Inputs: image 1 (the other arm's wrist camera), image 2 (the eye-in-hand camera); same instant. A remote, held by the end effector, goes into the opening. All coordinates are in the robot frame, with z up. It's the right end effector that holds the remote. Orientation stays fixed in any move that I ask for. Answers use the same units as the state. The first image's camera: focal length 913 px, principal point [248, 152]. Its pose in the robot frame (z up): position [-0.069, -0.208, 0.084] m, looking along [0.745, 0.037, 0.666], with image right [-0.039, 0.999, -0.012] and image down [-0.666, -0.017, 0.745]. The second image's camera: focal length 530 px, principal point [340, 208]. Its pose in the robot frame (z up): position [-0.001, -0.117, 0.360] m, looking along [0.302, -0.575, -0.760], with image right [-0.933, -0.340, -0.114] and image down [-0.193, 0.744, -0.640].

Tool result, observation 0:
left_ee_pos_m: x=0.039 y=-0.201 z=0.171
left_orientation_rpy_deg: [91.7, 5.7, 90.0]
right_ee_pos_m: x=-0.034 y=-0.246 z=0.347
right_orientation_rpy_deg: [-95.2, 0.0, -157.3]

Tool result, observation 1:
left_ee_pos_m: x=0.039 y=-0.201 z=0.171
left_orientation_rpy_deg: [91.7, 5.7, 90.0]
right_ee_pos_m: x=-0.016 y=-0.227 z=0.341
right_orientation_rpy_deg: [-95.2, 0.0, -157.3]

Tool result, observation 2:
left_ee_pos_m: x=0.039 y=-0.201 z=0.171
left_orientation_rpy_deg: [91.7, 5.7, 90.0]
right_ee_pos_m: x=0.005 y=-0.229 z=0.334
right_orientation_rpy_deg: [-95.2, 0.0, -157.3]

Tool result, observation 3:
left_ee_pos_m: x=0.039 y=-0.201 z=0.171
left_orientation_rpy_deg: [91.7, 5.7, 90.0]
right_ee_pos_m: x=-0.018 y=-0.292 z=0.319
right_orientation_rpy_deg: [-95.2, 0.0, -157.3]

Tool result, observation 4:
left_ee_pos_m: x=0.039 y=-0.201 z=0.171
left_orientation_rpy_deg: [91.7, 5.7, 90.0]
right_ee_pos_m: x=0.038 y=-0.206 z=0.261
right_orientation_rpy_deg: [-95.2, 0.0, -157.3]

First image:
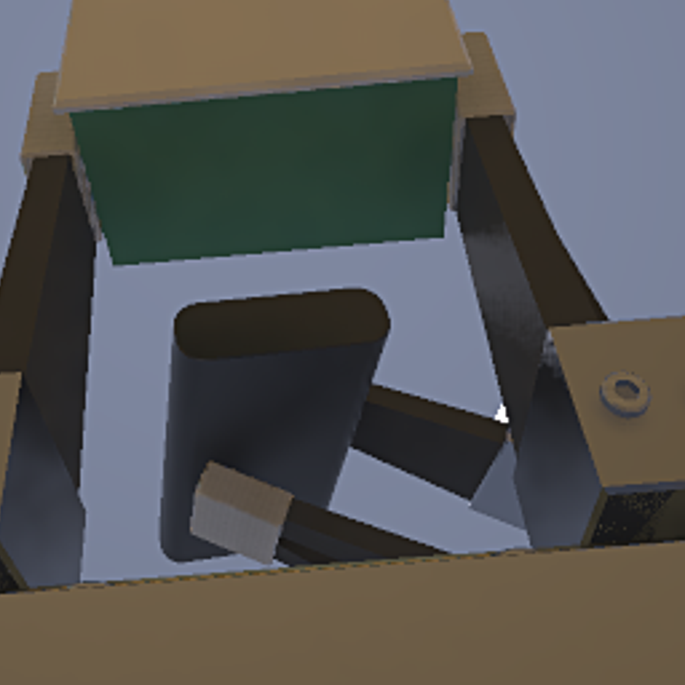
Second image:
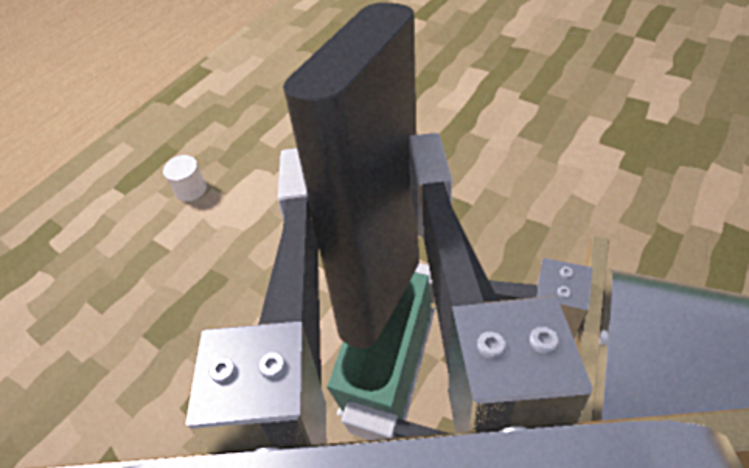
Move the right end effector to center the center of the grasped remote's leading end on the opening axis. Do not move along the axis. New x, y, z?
x=0.041 y=-0.206 z=0.261
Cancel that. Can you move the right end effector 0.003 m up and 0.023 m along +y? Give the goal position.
x=0.038 y=-0.183 z=0.264
